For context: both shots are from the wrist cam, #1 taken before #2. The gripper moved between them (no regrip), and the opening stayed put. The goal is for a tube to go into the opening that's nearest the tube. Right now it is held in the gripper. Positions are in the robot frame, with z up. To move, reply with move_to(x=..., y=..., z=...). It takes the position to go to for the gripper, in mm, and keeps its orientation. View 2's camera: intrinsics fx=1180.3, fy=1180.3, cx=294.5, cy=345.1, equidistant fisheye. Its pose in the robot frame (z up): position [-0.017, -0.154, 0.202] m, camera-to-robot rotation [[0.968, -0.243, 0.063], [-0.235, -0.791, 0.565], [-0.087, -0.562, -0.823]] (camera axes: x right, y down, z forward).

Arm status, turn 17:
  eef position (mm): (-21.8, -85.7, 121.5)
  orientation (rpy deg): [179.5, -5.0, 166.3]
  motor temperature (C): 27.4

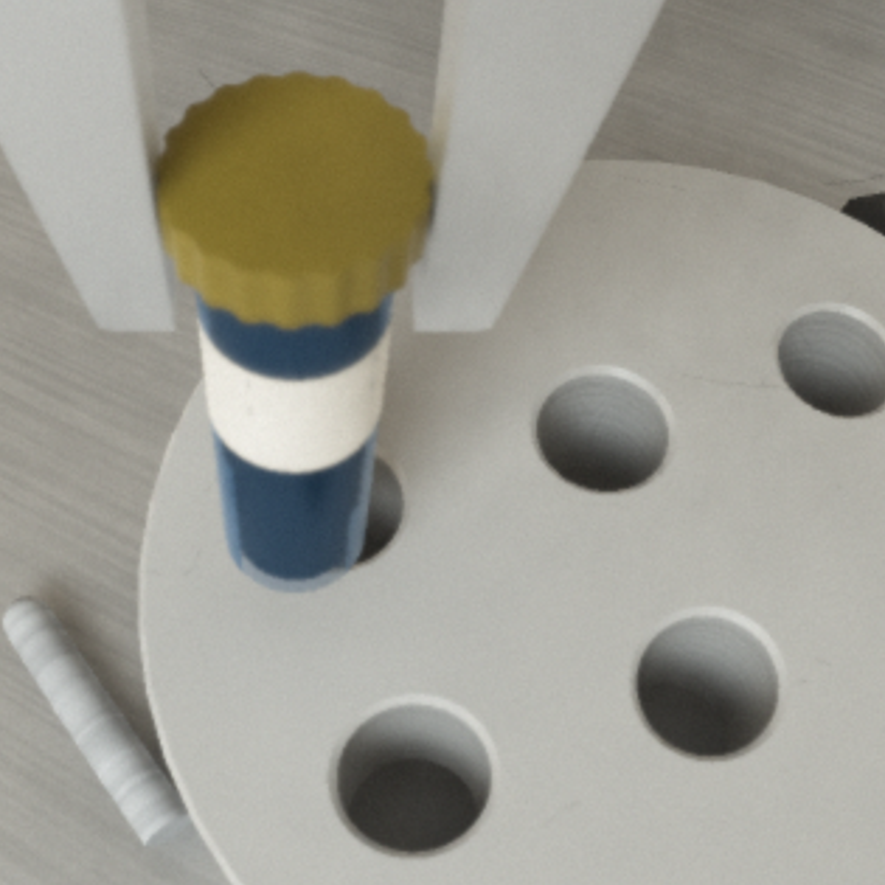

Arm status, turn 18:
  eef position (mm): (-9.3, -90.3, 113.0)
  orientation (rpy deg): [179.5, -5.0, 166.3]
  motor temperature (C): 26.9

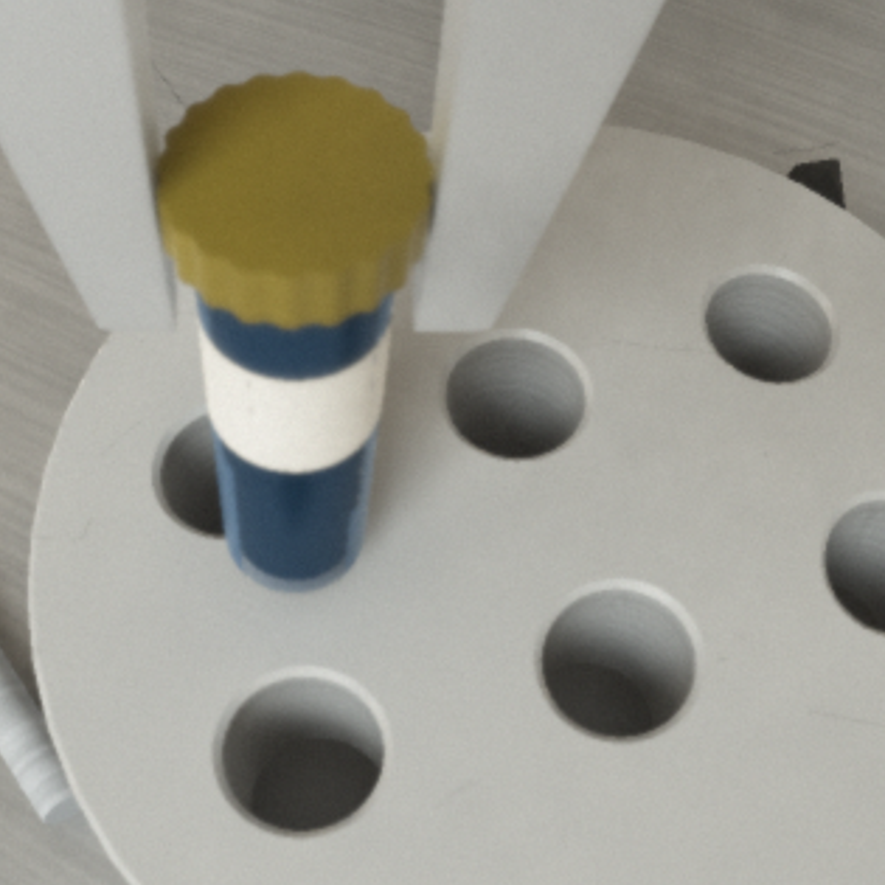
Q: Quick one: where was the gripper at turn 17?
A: (-21.8, -85.7, 121.5)

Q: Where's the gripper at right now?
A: (-9.3, -90.3, 113.0)
